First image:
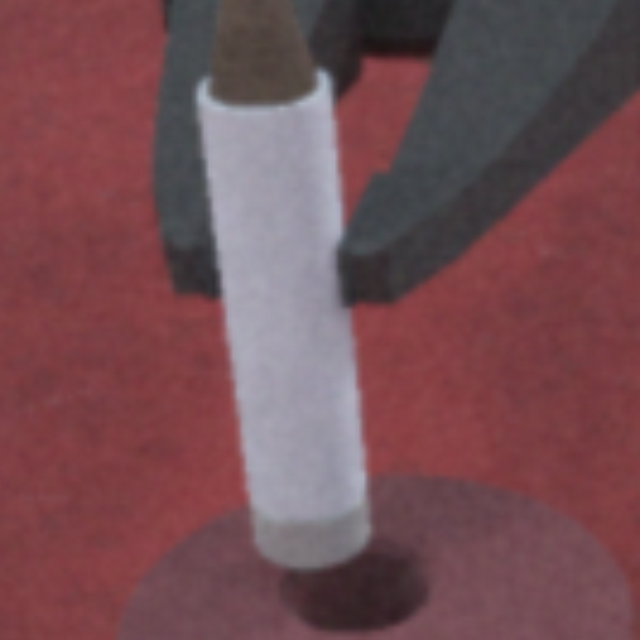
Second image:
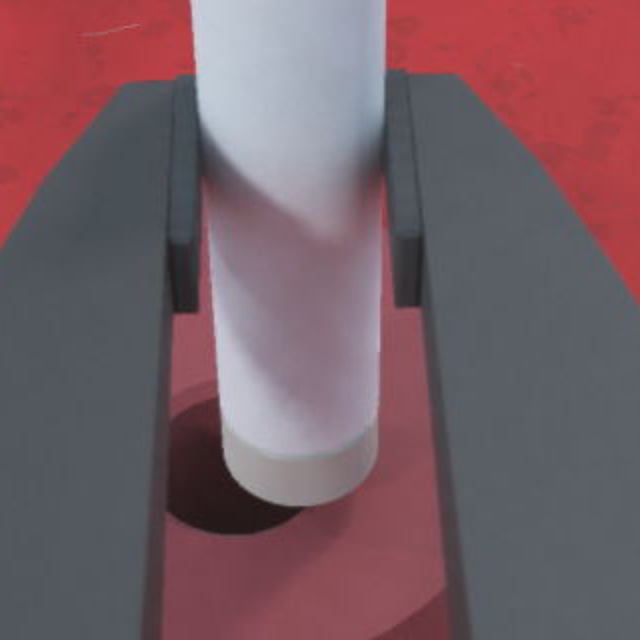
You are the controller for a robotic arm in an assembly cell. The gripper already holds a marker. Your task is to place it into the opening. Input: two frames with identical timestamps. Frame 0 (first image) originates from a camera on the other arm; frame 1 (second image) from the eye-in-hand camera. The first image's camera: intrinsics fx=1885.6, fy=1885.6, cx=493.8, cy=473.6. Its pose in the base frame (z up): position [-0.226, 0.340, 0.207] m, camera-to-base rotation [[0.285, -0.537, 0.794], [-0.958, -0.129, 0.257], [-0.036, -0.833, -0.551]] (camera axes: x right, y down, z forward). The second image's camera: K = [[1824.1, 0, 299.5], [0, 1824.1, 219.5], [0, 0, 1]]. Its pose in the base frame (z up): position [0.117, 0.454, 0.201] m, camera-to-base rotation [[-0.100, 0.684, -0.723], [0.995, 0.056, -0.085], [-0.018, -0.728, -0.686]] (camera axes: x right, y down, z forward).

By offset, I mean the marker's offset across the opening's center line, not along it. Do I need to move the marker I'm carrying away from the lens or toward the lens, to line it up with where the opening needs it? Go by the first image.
I need to move it toward the lens.
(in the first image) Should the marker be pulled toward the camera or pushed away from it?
pulled
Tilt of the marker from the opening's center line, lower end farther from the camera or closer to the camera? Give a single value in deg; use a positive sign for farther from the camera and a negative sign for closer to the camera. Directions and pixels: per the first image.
0
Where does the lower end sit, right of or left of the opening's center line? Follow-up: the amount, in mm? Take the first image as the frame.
left, 6.0 mm
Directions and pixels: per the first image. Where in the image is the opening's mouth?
(358, 584)
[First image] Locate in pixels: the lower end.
(313, 539)
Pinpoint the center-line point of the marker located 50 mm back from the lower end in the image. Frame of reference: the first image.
(280, 241)
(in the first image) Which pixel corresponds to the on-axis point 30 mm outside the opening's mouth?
(341, 415)
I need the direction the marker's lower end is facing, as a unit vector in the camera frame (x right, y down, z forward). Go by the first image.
[0.04, 0.83, 0.55]
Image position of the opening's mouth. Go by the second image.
(236, 454)
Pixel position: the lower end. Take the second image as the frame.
(300, 450)
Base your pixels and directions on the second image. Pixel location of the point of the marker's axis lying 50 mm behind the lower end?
(291, 106)
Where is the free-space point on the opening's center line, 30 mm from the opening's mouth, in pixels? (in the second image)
(224, 269)
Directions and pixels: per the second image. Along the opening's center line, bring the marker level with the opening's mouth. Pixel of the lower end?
(301, 478)
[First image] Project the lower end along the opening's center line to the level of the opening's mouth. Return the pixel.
(316, 566)
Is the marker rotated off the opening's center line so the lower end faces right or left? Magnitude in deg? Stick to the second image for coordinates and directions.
0°
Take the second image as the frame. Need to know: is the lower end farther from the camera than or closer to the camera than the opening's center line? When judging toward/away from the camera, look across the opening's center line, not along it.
closer
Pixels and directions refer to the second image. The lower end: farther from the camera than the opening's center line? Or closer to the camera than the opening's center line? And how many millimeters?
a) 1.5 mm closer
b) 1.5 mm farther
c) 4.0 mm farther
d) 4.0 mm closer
d
